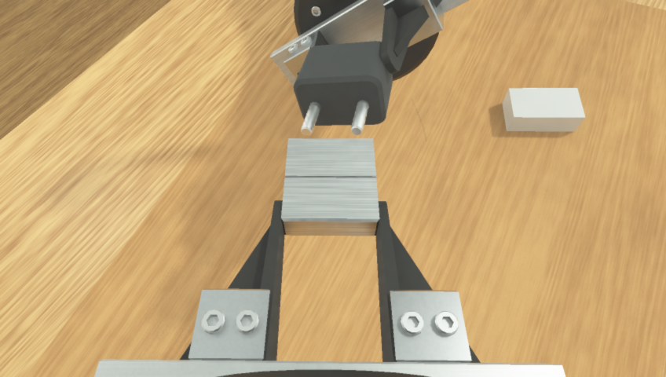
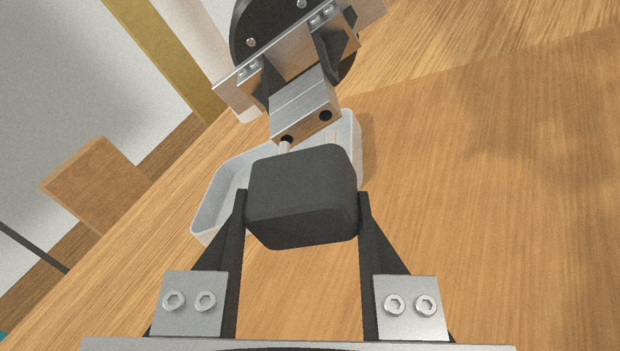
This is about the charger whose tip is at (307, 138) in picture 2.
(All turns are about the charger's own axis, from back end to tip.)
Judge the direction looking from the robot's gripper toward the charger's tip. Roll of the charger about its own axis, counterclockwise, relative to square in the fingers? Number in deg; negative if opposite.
23
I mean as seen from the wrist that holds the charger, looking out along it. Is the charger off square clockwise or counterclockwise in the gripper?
counterclockwise
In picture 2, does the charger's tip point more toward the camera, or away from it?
away
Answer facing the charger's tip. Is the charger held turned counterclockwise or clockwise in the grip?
clockwise
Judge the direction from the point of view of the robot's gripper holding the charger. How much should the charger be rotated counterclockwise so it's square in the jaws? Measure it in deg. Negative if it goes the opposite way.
-23
